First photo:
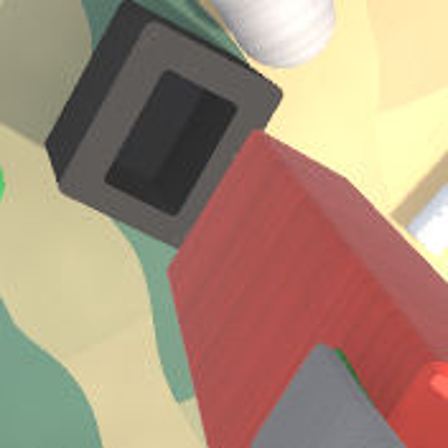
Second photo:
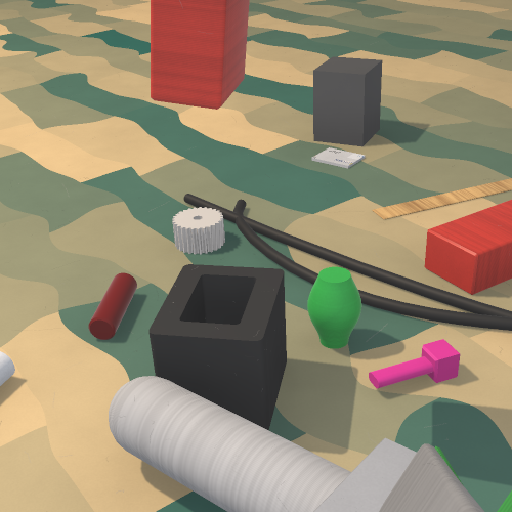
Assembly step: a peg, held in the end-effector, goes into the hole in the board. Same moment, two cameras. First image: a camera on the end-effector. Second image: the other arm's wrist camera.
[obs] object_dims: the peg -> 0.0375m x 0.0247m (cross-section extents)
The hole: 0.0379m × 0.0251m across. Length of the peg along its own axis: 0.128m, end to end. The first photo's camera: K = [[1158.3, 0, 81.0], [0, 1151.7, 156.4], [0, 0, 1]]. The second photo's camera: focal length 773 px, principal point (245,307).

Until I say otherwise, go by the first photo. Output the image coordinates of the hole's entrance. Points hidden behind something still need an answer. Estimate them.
(170,144)
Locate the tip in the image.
(257,227)
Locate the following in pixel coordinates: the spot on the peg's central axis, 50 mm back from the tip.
(300,307)
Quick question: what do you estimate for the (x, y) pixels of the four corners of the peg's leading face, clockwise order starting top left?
(255,132), (345,183), (259,319), (170,271)
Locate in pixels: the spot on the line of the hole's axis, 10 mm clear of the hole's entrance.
(177,153)
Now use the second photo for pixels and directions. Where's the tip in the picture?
(199,90)
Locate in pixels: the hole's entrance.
(219,298)
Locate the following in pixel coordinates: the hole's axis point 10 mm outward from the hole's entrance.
(217,277)
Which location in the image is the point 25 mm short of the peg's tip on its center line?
(201,16)
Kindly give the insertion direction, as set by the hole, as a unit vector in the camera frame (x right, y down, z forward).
[0.05, 0.85, 0.53]
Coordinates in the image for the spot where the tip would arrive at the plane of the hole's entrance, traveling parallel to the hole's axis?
(217,304)
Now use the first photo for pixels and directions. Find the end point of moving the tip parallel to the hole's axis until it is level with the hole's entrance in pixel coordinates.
(177,129)
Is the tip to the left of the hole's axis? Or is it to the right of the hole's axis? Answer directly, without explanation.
right
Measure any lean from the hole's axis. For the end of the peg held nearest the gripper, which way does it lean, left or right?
left
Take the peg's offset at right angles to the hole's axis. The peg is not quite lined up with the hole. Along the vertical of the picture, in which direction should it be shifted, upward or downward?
Downward
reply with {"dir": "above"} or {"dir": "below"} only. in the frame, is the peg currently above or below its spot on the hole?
{"dir": "above"}
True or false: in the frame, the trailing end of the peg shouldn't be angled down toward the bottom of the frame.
False
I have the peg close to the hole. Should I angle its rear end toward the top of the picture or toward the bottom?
Bottom
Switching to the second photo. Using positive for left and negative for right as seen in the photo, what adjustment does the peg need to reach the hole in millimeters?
-0.9 mm
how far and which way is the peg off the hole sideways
0.9 mm left
